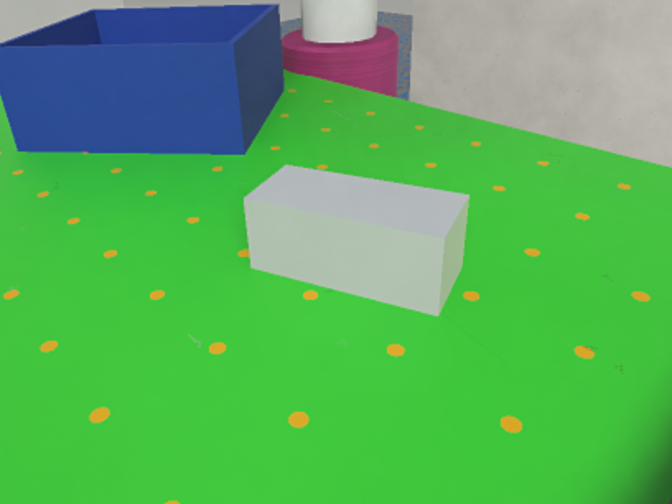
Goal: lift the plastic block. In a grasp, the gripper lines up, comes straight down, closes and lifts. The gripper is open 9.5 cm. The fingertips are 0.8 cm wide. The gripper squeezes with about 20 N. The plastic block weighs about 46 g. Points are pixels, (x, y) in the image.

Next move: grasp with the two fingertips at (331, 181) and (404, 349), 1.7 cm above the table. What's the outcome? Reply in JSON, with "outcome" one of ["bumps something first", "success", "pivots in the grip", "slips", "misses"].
{"outcome": "success"}
